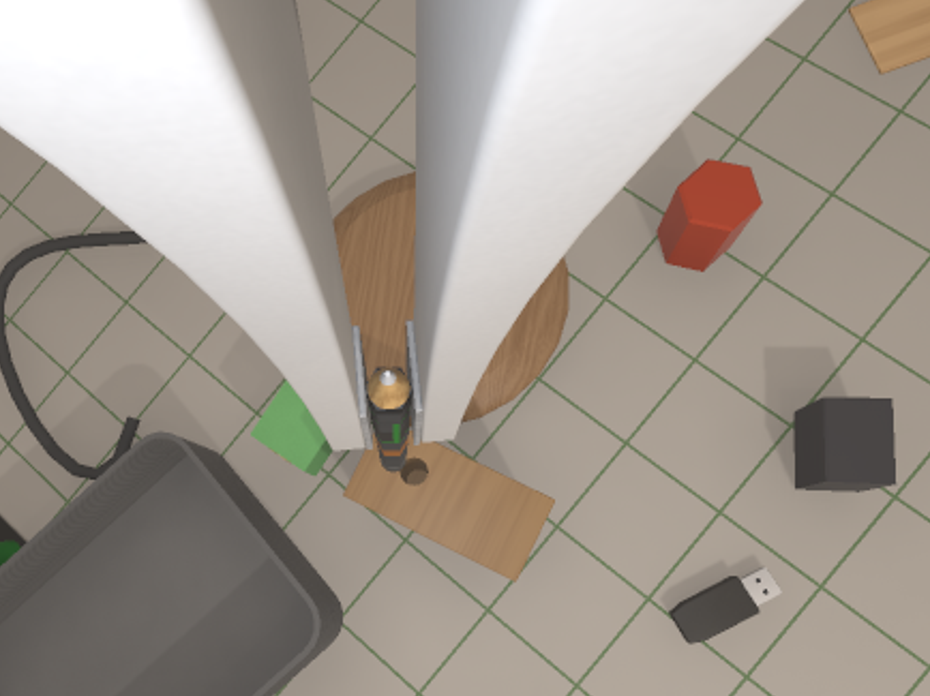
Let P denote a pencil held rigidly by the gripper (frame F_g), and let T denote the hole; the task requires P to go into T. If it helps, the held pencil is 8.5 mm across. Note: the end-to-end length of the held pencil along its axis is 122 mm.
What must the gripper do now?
Swing the pencil's rear end 4° left, pivoting on its leading end. Move the pencil 6.0 mm right and 2.2 mm toward the bottom of the picture. Then push it straight in.
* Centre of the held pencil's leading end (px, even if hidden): (393,459)
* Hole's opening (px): (414,471)
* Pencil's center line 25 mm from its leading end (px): (392,450)
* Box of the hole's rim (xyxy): [400, 457, 428, 485]
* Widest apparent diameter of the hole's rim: 28 px
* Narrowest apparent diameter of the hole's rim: 28 px
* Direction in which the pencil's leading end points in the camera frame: [0.03, 0.11, 0.99]
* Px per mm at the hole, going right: 2.8
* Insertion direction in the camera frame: [0.10, 0.12, 0.99]

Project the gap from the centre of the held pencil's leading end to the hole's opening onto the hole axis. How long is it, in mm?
Hard to tell from nearly end-on: probably 11 to 37 mm. A side view would help.
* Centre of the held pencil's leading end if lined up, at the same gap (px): (411,466)
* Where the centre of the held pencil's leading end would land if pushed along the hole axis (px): (397,465)
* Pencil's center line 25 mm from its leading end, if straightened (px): (386,450)
